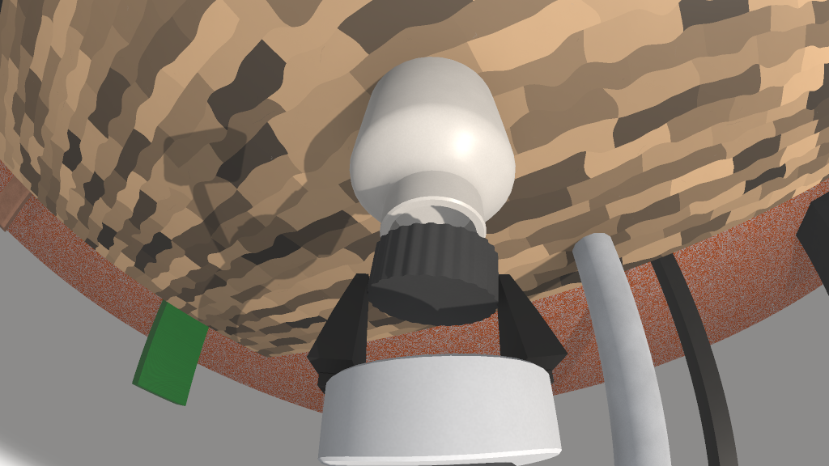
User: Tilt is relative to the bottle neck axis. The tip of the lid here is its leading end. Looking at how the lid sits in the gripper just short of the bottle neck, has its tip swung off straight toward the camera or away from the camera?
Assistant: Its tip has swung 7° toward the camera.
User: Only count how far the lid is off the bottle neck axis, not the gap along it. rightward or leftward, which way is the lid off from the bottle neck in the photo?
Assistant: rightward
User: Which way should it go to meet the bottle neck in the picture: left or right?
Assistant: Left
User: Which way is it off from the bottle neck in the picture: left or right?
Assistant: Right
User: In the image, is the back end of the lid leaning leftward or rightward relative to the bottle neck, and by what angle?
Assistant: Leftward, 5°
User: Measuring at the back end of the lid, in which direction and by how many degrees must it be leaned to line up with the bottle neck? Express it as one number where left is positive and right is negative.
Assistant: -5°
